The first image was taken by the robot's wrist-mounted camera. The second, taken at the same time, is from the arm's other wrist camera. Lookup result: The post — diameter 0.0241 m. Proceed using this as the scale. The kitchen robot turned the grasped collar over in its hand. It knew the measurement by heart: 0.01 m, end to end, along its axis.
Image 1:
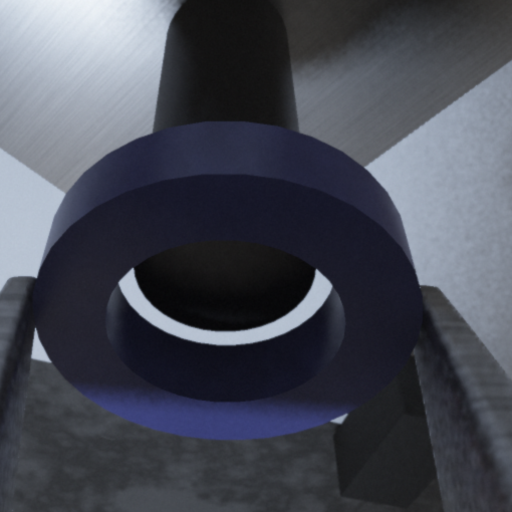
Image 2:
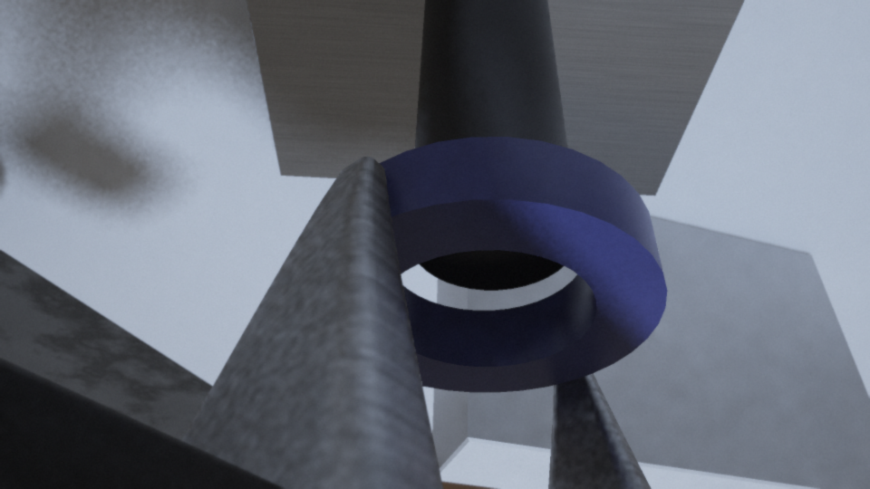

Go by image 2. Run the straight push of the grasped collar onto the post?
Yes. It's lined up and straight, so slide it straight on.
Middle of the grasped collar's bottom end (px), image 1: (224, 272)
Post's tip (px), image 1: (224, 270)
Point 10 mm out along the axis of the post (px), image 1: (223, 327)
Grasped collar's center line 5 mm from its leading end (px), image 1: (224, 300)
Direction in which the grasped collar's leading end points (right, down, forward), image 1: [0.06, -0.67, 0.74]
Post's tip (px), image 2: (493, 242)
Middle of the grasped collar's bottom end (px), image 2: (485, 255)
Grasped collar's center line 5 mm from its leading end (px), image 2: (486, 285)
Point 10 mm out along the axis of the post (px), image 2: (495, 301)
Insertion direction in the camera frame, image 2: [0.03, -0.79, 0.62]
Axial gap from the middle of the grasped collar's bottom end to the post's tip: 2 mm
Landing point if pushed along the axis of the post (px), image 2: (485, 246)
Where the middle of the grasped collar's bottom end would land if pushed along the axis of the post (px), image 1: (224, 263)
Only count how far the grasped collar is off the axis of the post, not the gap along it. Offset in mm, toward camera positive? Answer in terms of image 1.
1 mm
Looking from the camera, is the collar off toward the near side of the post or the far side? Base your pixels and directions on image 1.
Near side
